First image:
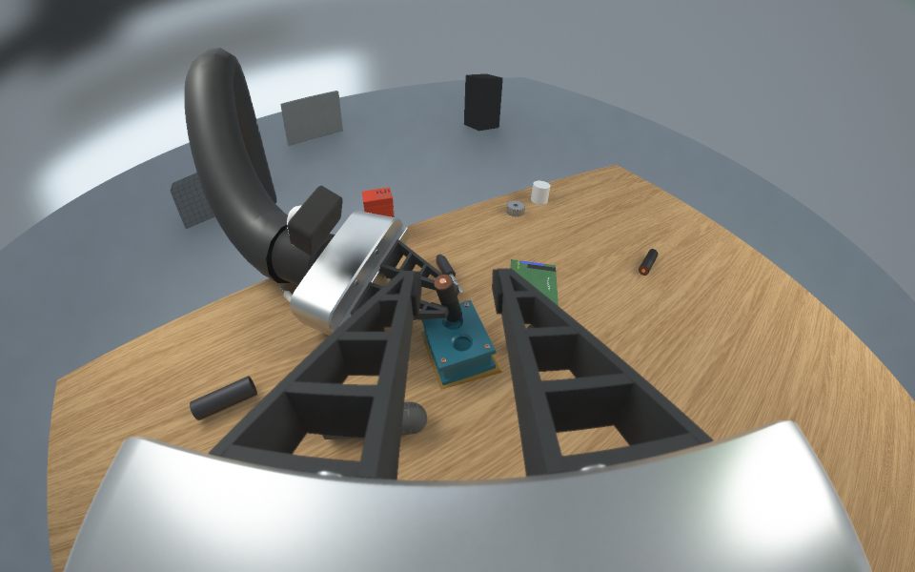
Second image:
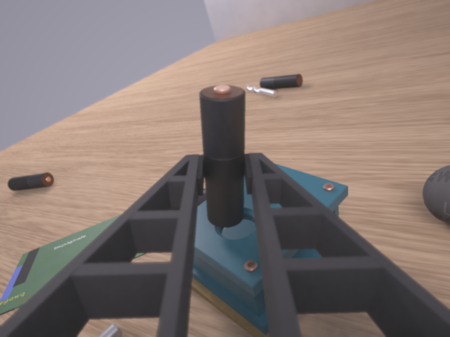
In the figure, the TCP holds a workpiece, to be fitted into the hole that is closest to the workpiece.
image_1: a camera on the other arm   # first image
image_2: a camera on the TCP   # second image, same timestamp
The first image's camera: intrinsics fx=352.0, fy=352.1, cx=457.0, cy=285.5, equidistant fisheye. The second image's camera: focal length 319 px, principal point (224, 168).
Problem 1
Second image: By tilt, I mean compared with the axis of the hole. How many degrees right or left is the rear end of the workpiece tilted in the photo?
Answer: 11.3° right.

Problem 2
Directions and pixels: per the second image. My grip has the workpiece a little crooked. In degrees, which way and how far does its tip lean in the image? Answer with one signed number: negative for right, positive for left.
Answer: 11.3°

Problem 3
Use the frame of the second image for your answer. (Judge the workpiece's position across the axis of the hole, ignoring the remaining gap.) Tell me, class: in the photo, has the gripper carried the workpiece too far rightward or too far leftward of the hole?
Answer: It has carried it too far leftward.
